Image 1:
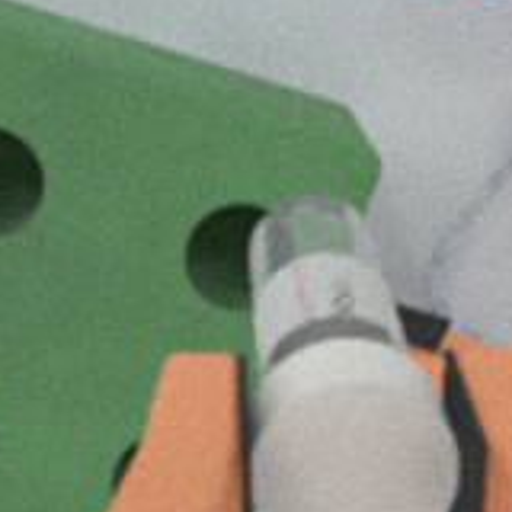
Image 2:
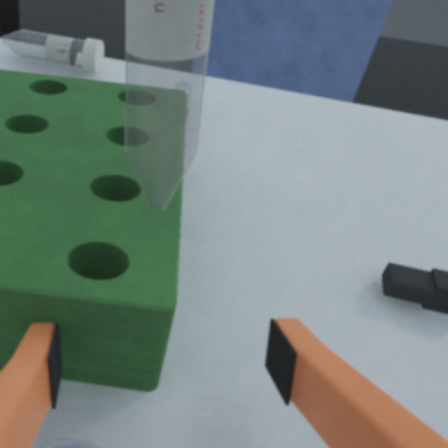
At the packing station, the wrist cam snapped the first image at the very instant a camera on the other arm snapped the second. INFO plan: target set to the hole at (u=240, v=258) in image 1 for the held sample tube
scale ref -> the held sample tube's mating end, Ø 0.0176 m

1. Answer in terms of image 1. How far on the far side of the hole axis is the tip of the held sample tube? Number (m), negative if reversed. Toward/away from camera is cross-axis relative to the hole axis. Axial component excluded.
-0.0108
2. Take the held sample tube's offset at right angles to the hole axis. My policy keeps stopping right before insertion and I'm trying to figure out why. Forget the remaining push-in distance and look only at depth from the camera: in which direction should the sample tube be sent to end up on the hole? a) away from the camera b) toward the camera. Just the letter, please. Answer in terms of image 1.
a
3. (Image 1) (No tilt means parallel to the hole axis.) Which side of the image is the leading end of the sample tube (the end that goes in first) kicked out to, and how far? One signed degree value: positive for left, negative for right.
-2°
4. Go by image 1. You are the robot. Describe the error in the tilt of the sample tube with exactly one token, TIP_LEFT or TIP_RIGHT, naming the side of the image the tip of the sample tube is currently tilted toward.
TIP_RIGHT
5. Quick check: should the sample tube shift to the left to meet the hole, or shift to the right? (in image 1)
It should shift to the left.
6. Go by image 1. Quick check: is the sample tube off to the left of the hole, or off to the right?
It's off to the right.
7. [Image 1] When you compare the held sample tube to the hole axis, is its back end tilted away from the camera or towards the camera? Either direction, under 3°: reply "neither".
away
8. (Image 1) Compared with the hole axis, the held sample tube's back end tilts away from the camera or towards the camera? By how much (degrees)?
4° away
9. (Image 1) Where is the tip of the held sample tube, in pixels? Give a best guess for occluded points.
[305, 217]
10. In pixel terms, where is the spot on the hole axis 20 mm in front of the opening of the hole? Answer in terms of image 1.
[245, 293]
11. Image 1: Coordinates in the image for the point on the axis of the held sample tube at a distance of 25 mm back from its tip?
[316, 278]
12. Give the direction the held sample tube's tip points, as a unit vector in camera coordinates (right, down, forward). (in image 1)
[0.02, -0.44, 0.90]
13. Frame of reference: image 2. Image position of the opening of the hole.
[98, 260]
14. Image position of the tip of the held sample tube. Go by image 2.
[157, 206]
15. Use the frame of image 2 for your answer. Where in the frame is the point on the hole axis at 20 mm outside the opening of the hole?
[102, 203]
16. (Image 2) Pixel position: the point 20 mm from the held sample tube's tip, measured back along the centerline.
[161, 133]
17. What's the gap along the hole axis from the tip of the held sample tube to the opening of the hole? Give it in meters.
0.0237 m
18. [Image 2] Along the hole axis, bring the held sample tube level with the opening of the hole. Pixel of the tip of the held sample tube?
[146, 275]
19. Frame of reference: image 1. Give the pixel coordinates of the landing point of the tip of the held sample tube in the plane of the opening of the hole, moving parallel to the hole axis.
[292, 181]
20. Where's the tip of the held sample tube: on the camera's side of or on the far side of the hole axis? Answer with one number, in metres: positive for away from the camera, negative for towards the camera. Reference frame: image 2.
-0.0049
